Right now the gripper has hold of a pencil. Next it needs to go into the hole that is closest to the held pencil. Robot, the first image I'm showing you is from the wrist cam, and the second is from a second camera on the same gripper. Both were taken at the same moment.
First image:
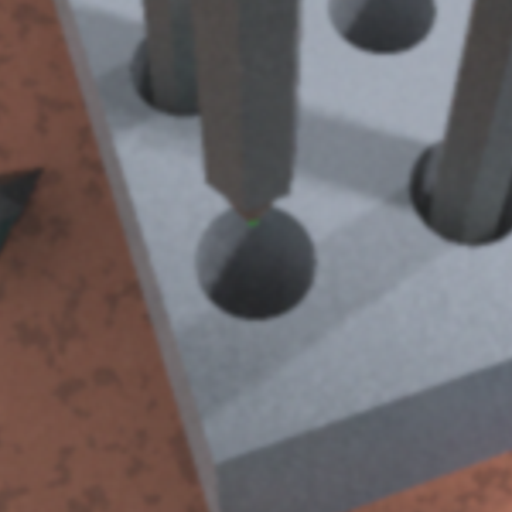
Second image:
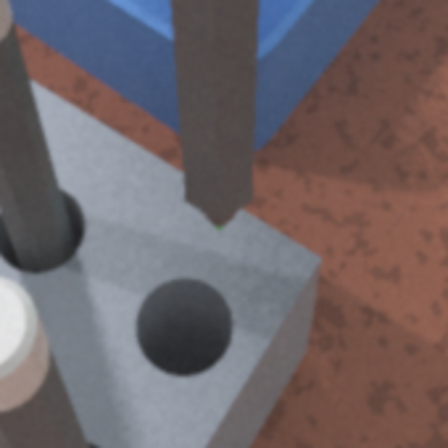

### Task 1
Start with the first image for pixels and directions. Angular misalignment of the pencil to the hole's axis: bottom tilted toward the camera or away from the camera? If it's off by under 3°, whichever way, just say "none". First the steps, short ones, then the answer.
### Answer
If it were straight, the pencil would be seen about 23° from end-on
It's seen about 23° from end-on
Its top leans 23 - 23 = 0°
So: none
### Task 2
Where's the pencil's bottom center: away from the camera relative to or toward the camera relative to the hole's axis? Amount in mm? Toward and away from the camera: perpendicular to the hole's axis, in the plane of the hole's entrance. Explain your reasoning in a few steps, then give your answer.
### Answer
The first image: bottom at [252, 221], hole at [255, 260]
The second image: bottom at [219, 227], hole at [184, 326]
Let g be the gap along the axis, d the offset away from the first image's camera, and s the offset to the right in the first image
s ≈ -0.4 mm
In the first image it looks 4.4 mm out along the axis: 0.37 g + 0.93 d = 4.4
In the second image it looks 13.4 mm out along the axis: 0.32 g - 0.5 d + 0.81 s = 13.4
Solving: g = 31.0 mm, d = -7.6 mm
So: 7.6 mm toward
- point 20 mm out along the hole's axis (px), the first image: [254, 198]
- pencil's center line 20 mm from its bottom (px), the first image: [250, 143]
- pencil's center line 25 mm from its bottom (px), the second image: [218, 150]
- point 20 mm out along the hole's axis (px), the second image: [180, 282]
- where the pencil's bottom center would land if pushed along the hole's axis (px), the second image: [221, 300]
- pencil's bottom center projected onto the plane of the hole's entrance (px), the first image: [253, 316]
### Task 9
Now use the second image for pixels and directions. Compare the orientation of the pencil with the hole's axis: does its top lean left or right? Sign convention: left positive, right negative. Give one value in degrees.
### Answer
0
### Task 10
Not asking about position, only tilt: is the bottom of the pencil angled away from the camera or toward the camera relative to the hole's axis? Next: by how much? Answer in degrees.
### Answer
0°
